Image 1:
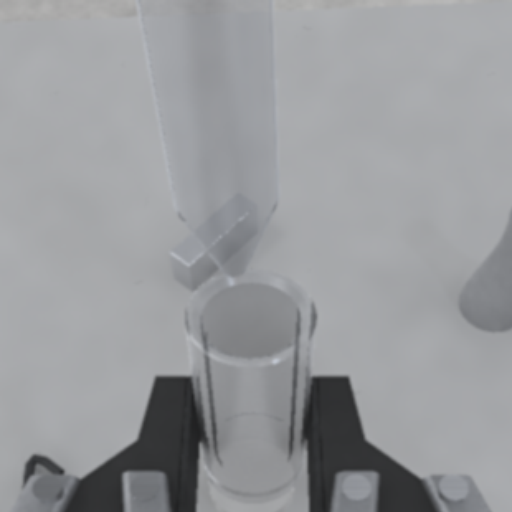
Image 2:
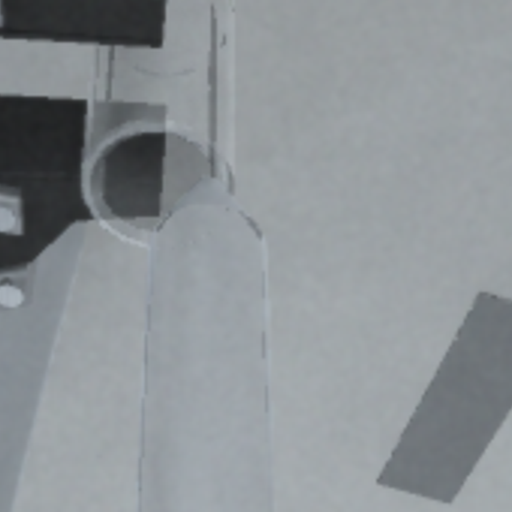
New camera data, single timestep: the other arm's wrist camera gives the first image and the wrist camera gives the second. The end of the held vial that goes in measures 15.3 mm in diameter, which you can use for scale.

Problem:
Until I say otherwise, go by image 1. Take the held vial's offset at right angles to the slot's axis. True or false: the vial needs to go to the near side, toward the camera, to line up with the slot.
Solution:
True

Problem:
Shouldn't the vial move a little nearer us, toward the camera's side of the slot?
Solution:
Yes
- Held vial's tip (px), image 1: (234, 268)
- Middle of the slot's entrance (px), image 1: (250, 313)
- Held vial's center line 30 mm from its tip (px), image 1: (214, 86)
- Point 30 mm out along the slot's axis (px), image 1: (246, 142)
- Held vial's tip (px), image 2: (208, 189)
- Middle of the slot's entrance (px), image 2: (157, 189)
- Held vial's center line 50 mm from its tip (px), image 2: (205, 461)
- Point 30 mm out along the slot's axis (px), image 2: (150, 346)
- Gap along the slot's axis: 3.0 mm
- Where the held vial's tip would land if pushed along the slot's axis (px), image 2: (208, 174)
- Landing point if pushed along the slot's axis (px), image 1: (234, 282)
